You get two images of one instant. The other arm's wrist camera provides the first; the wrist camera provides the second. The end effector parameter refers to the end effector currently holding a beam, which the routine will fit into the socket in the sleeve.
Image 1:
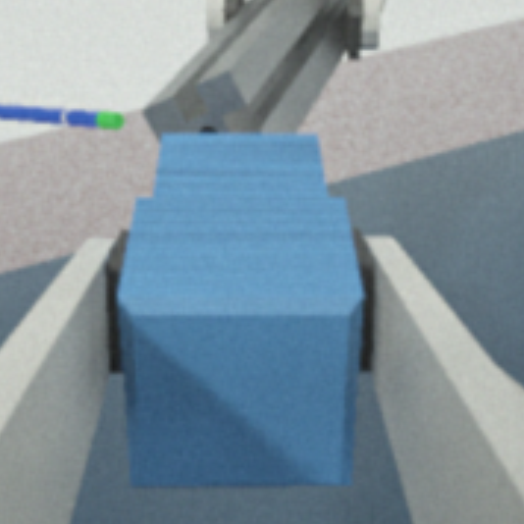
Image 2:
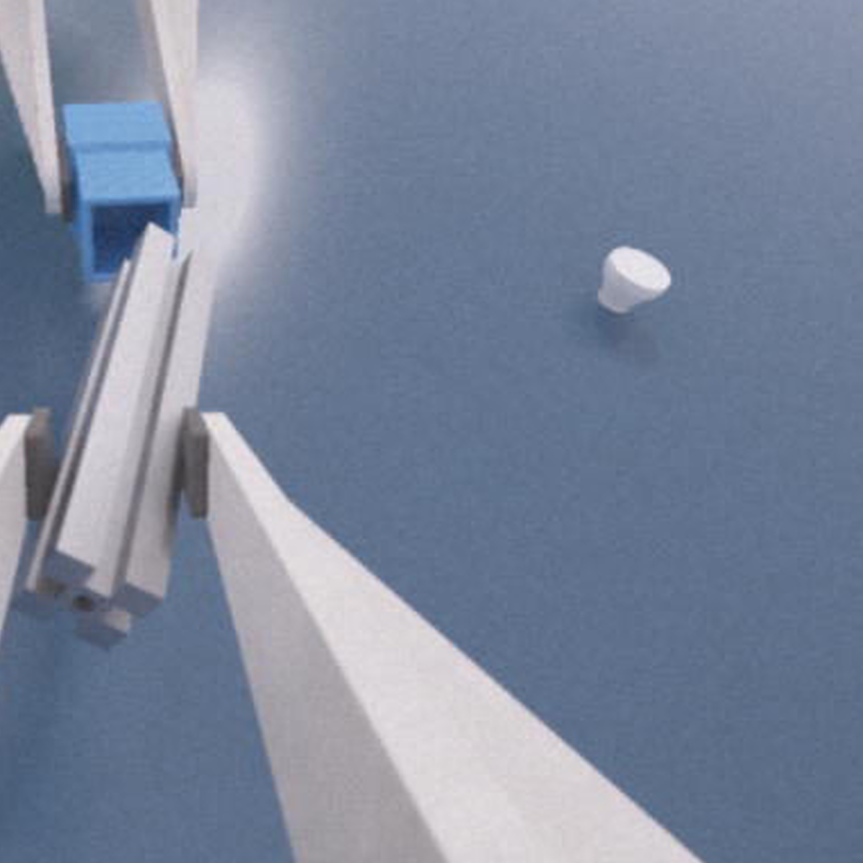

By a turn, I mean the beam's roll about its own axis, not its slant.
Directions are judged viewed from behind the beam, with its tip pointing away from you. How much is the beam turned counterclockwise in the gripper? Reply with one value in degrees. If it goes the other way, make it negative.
-28.6
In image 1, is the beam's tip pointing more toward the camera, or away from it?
Toward
